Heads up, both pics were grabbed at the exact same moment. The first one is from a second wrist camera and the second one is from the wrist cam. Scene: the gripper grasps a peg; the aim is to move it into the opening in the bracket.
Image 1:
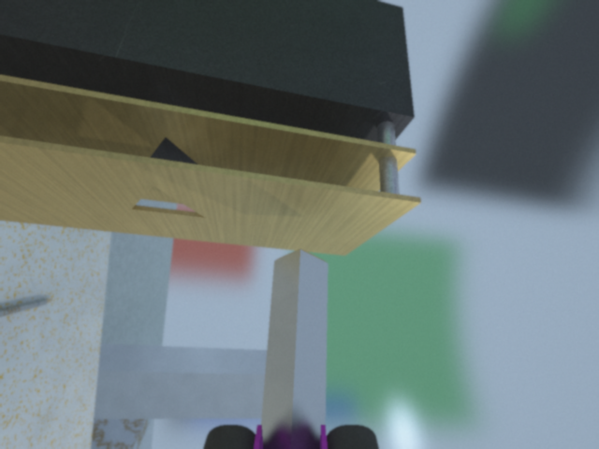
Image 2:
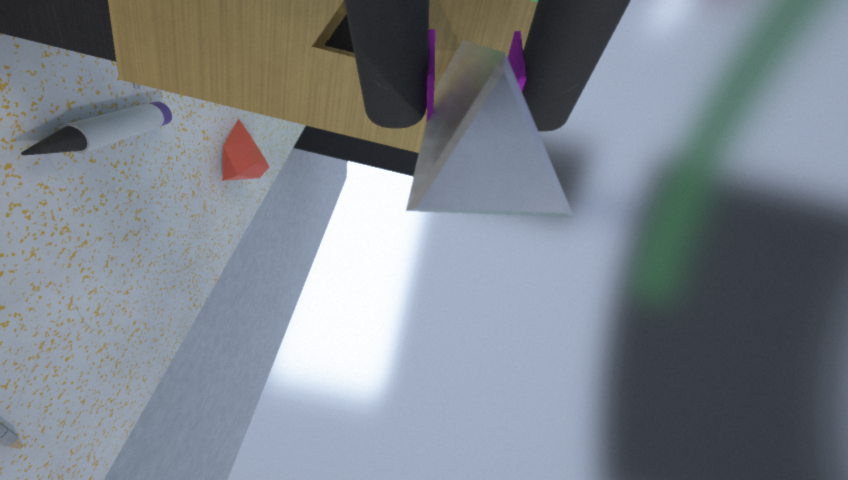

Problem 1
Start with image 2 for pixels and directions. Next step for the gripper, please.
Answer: Turn the peg 12° clockwise, as seen from its back end. Shift the peg 39.4 mm left and 11.3 mm up in the image. Then push it straight in.
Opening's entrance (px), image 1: [164, 205]
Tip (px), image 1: [301, 256]
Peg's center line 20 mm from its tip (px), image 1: [297, 324]
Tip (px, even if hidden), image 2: [461, 74]
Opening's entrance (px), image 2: [344, 34]
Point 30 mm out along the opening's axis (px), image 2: [317, 34]
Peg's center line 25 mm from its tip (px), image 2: [464, 83]
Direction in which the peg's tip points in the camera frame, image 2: [0.05, -0.47, 0.88]
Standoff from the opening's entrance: 10.4 mm
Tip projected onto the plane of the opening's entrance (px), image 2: [460, 71]
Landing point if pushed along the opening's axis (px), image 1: [302, 224]
